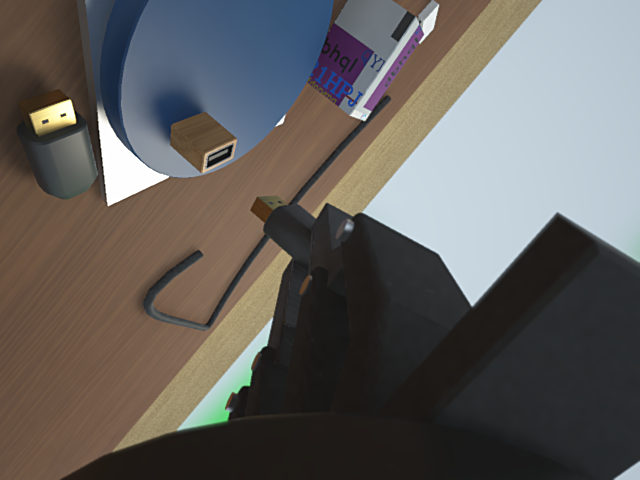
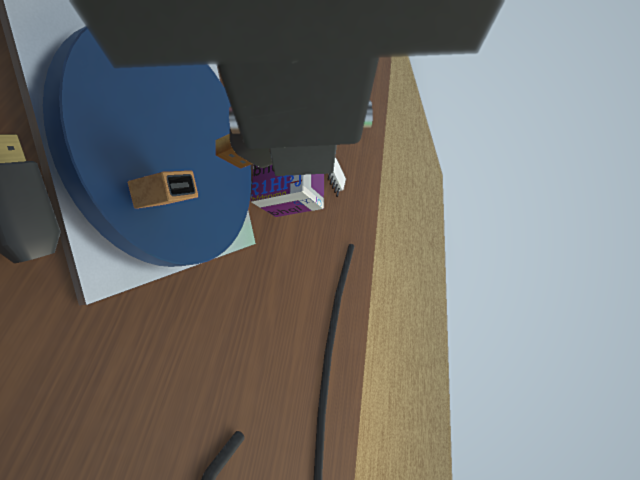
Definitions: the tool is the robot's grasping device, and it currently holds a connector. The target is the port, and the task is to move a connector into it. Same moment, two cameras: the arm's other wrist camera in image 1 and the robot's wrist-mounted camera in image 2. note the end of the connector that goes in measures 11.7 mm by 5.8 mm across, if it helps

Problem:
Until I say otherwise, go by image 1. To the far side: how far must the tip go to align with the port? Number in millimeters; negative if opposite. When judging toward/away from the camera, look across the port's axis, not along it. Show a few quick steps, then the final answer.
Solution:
Image 1: tip at (263, 202), port at (219, 156)
Image 2: tip at (228, 154), port at (181, 184)
Let g be the gap along the axis, d the offset away from image 1's camera, and s the offset downward in image 1
s ≈ 2.3 mm
In image 1 it looks 20.8 mm out along the axis: 0.87 g + 0.48 d = 20.8
In image 2 it looks -5.8 mm across the axis (down is positive): 0.83 d + 0.56 s = -5.8
Solving: g = 28.6 mm, d = -8.5 mm
=> +8.5
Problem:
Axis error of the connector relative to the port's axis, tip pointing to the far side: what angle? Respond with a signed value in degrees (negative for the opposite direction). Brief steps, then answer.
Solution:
Tip at (263, 202)
20 mm back along its center line: (305, 238)
If it were straight, that would be at (306, 239)
The difference has a component of 1.6 px to the near side
At about 0.67 px/mm, that's 1.6 / 0.67 = 2.4 mm
Its back end leans asin(2.4 / 20) = 7° that way, so its tip points to the far side
=> +7
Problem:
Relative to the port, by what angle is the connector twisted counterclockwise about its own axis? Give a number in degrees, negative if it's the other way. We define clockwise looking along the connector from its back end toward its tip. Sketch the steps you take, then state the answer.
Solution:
Across its tip, its midline runs from (259, 209) to (267, 195)
Matched to the port, that would run from (262, 208) to (264, 196)
So it's rolled about 25° clockwise
=> -25
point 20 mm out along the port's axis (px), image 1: (257, 188)
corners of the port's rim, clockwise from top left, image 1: (208, 155), (233, 143), (230, 156), (206, 168)
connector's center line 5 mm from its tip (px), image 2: (239, 150)
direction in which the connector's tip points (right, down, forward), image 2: [-0.85, 0.21, 0.49]
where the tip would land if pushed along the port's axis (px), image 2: (164, 172)
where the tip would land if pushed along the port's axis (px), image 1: (206, 152)
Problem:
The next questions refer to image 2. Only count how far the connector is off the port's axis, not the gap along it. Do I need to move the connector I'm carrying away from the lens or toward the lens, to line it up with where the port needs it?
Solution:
I need to move it away from the lens.
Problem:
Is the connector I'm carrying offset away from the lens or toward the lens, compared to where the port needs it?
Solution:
It's offset toward the lens.
